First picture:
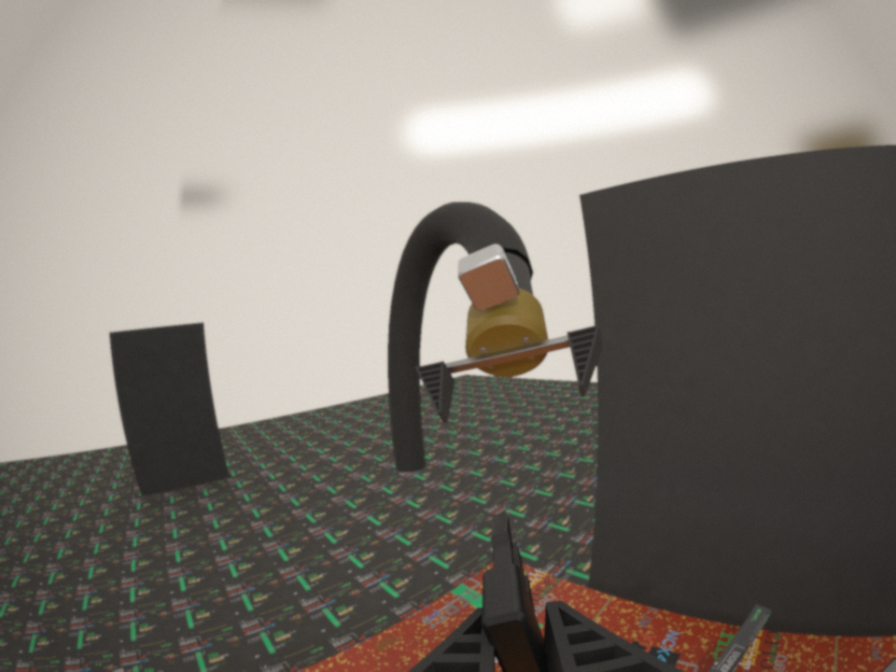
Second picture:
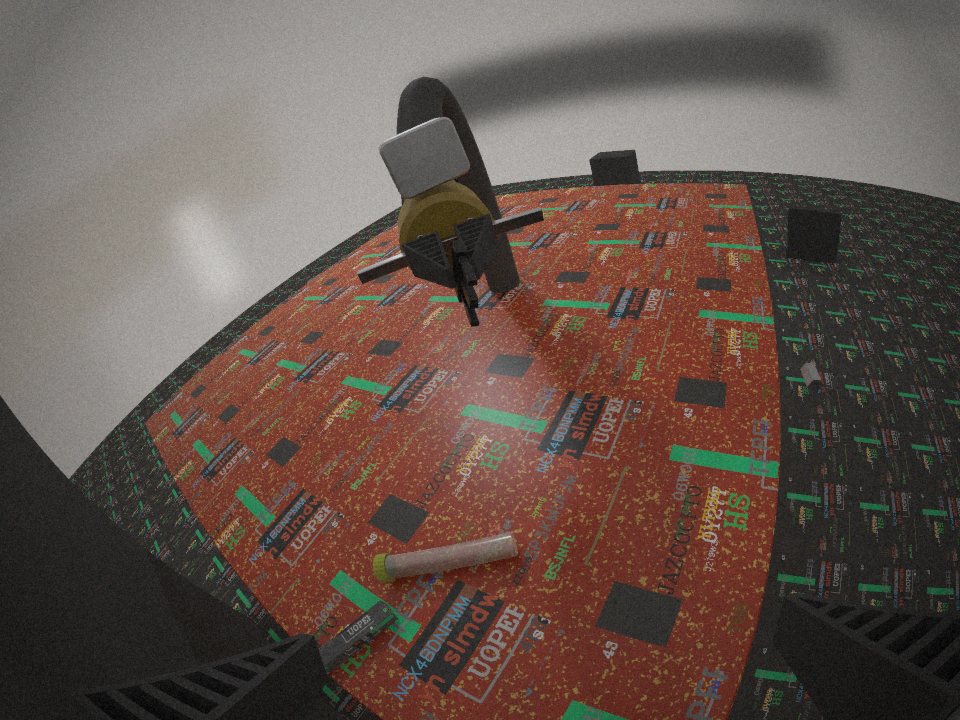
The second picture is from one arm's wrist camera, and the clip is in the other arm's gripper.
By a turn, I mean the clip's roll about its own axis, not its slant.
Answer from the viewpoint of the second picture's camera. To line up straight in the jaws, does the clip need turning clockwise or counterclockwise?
Counterclockwise

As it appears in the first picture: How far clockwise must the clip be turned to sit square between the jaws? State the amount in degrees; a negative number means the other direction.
14
